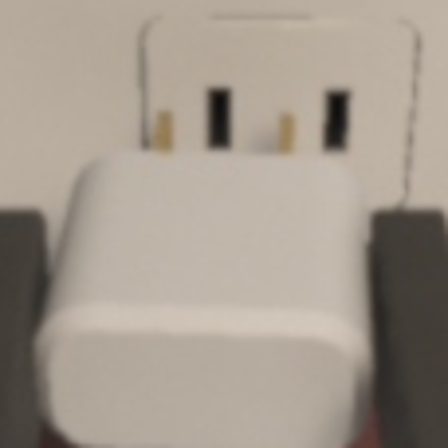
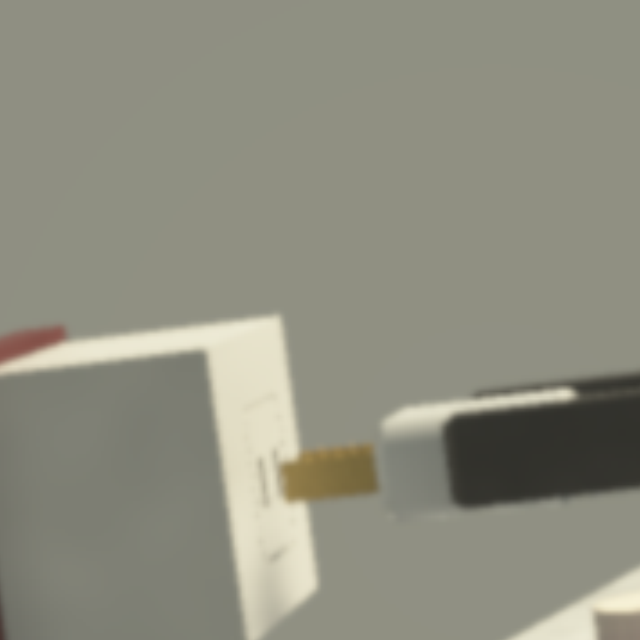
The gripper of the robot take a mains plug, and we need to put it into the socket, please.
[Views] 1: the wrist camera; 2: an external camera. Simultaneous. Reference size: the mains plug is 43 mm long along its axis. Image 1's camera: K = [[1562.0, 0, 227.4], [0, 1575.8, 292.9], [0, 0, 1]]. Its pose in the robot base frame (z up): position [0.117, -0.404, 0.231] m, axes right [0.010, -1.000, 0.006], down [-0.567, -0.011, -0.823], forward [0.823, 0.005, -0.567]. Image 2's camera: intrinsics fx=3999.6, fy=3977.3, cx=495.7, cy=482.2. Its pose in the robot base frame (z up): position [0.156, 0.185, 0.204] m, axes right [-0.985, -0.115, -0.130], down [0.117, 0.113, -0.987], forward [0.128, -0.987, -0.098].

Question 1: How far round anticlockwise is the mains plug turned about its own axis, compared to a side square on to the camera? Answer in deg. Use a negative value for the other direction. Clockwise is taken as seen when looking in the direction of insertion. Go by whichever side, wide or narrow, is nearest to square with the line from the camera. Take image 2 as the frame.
5
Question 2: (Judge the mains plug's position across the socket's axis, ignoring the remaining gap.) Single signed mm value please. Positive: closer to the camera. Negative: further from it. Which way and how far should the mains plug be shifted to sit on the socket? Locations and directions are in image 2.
-5
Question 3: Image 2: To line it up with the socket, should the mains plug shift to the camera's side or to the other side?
the other side
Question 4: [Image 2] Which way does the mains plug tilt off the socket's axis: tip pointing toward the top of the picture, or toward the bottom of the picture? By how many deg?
0°
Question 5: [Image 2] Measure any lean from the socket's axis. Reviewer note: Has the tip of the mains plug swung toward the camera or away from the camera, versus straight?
The tip has swung 2° away from the camera.
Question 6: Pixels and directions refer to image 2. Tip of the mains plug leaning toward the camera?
No
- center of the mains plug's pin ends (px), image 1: (226, 137)
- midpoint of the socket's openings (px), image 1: (277, 120)
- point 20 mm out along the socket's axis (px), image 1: (280, 219)
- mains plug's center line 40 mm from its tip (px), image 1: (203, 369)
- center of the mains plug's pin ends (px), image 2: (291, 477)
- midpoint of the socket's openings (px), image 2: (270, 478)
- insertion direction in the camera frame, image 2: [-0.98, 0.12, 0.13]
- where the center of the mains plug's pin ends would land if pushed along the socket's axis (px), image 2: (264, 481)
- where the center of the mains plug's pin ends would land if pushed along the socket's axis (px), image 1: (226, 118)
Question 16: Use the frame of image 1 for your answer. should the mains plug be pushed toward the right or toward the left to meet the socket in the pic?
toward the right
